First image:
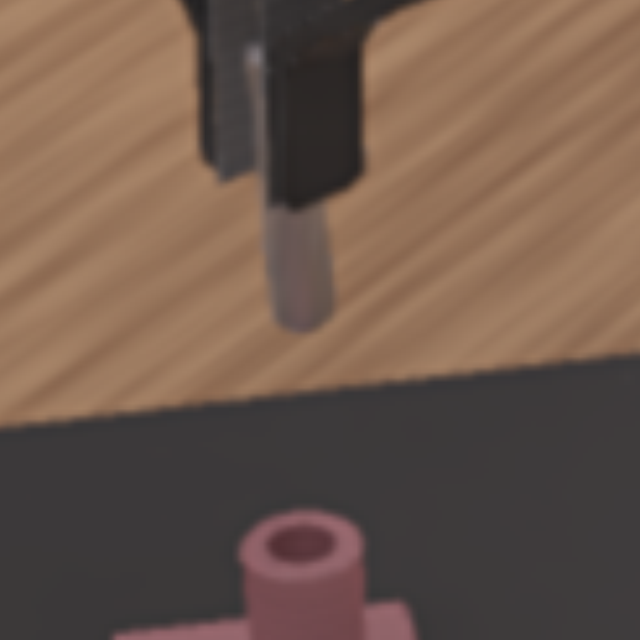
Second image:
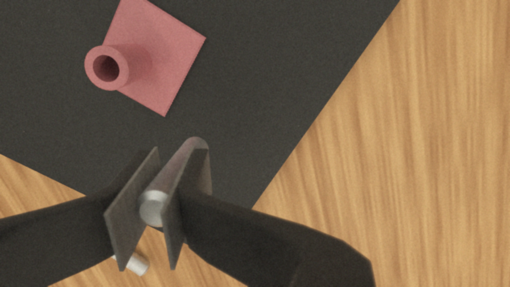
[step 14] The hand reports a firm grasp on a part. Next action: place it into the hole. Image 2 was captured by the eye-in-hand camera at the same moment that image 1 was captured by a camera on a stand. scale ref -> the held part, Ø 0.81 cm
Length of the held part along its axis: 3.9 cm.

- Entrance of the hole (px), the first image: (301, 543)
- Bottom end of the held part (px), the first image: (304, 320)
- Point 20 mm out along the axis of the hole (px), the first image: (292, 397)
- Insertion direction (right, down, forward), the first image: [0.10, 0.79, 0.61]
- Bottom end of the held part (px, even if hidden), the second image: (196, 147)
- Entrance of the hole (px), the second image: (106, 68)
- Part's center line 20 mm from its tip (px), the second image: (180, 172)
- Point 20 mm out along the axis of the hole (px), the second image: (68, 77)
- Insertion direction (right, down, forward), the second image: [0.01, -0.35, 0.94]
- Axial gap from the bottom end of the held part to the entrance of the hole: 7.9 mm
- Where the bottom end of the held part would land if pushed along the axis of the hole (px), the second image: (201, 139)
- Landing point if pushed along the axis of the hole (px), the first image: (307, 375)
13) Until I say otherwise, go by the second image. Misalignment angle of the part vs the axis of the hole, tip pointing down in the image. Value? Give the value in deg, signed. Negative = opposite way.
3
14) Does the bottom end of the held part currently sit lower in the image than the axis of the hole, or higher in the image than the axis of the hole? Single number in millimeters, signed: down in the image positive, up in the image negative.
23.5
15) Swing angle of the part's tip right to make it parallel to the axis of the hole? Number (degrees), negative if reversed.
-1
